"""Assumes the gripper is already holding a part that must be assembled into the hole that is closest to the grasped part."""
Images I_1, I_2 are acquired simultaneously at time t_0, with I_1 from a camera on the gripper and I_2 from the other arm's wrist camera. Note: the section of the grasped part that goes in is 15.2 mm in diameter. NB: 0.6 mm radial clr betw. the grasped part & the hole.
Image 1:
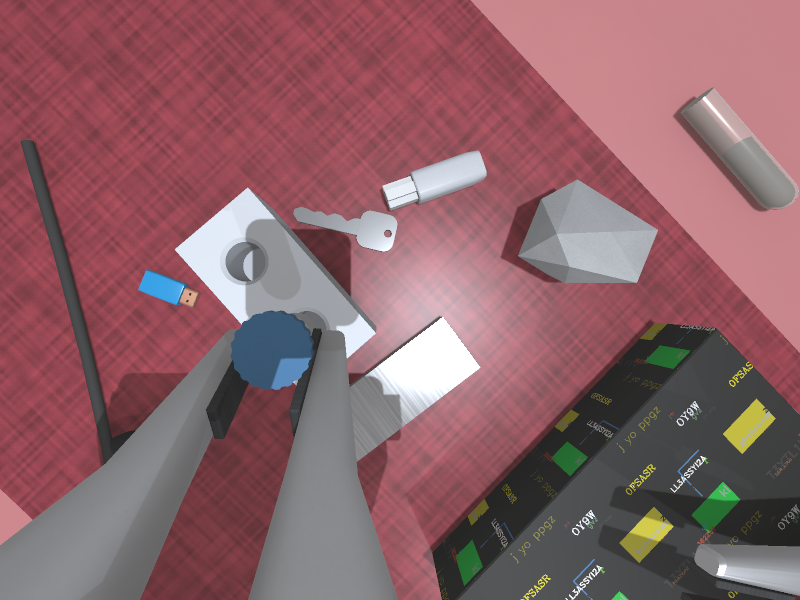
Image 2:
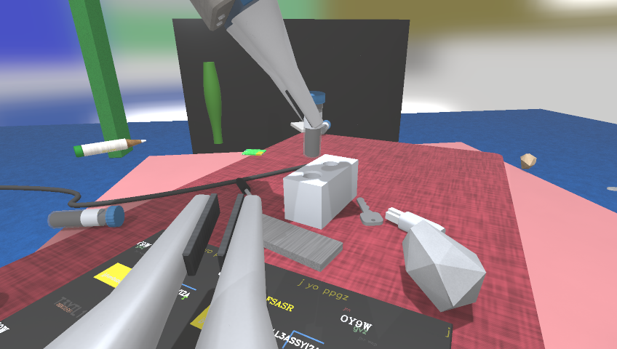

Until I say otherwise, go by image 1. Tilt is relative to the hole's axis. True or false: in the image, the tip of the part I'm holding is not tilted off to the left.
False
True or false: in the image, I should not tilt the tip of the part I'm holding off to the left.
True
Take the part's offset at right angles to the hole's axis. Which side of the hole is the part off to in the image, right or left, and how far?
Left, 0.8 mm
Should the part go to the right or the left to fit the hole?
It should go to the right.
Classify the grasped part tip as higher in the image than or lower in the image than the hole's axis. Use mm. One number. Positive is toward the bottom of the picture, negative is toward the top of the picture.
-0.6
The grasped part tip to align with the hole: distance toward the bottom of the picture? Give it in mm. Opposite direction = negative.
+0.6
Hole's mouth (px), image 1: (306, 330)
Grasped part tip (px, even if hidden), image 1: (295, 333)
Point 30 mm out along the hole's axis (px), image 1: (290, 337)
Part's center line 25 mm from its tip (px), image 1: (287, 339)
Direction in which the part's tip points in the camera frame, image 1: [-0.15, 0.00, 0.99]
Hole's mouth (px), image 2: (311, 174)
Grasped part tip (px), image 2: (311, 155)
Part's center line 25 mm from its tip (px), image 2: (312, 128)
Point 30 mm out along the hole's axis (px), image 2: (311, 142)
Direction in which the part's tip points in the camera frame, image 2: [-0.03, 0.90, 0.44]
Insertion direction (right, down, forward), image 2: [0.01, 0.93, 0.36]
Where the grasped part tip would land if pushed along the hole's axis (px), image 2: (312, 174)
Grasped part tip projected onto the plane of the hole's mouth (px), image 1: (304, 329)
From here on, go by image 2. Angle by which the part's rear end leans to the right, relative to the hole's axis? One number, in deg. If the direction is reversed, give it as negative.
+2
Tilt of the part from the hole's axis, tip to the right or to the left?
Left
